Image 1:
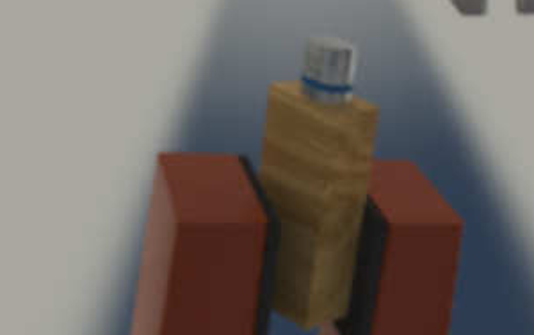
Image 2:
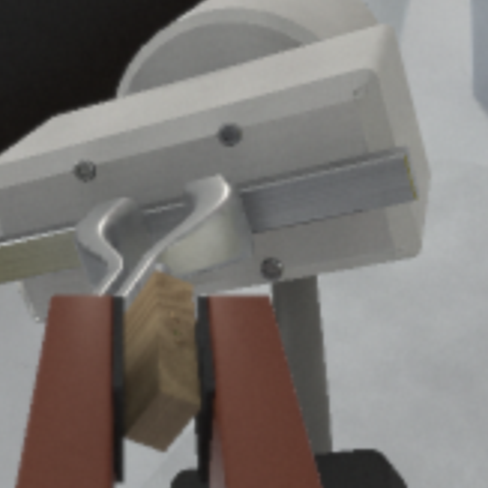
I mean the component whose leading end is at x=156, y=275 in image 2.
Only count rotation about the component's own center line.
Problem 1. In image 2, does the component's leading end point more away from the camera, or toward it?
away

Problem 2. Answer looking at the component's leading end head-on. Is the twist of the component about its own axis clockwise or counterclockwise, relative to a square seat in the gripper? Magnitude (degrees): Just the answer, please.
28° counterclockwise

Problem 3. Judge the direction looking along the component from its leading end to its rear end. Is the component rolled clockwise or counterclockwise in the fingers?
counterclockwise
